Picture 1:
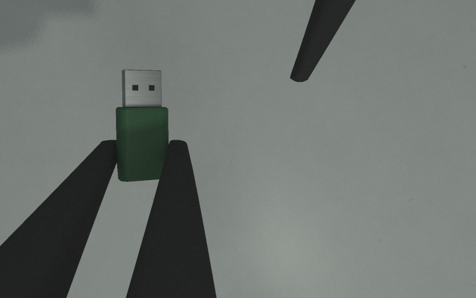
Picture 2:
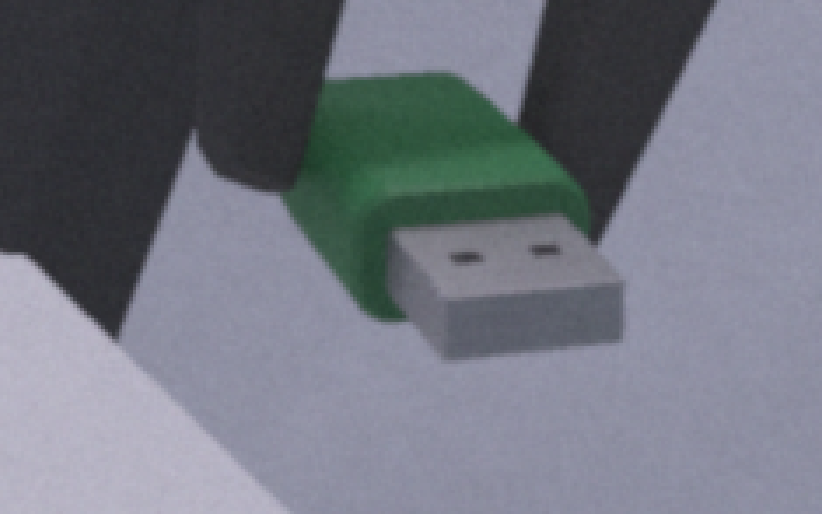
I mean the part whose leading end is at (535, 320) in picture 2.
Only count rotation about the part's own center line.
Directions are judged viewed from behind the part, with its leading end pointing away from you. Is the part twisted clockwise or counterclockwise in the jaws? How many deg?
26° clockwise

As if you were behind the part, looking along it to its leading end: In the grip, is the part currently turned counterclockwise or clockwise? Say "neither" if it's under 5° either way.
clockwise

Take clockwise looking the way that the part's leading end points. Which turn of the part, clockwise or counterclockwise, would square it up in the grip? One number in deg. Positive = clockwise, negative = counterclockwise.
-26

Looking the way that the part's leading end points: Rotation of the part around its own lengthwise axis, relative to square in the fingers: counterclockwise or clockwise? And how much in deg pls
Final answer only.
26° clockwise
